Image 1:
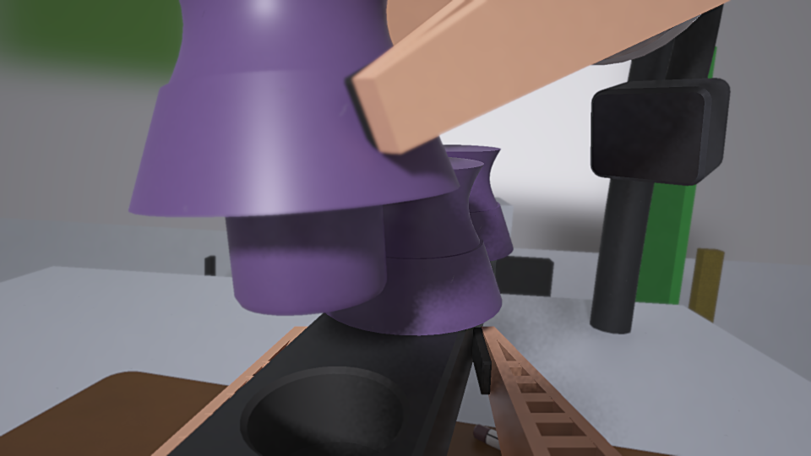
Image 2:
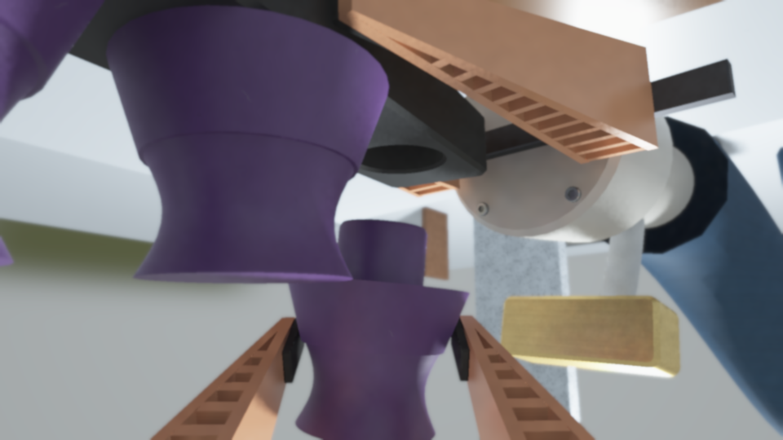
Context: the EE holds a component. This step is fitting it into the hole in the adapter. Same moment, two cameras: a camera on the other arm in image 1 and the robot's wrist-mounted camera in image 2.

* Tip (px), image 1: (313, 291)
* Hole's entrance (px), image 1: (327, 409)
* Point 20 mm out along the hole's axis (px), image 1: (323, 294)
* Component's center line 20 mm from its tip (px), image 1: (302, 166)
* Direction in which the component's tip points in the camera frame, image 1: [0.05, 0.98, 0.17]
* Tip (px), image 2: (383, 227)
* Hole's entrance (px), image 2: (398, 160)
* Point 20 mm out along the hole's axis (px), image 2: (399, 230)
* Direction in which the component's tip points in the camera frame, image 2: [0.09, -0.98, 0.18]
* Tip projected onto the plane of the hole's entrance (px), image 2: (383, 160)
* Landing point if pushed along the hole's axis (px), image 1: (316, 395)
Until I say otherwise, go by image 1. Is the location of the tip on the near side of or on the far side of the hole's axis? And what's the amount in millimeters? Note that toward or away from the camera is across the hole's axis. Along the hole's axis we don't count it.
4 mm to the far side
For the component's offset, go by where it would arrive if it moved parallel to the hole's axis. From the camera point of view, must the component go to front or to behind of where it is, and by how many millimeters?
To front, 4 mm
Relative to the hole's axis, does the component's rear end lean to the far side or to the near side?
Far side
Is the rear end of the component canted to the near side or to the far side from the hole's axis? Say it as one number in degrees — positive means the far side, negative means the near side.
4.6
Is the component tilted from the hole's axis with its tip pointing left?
No
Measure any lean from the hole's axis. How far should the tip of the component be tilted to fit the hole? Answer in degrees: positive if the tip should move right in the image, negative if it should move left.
-3.0°
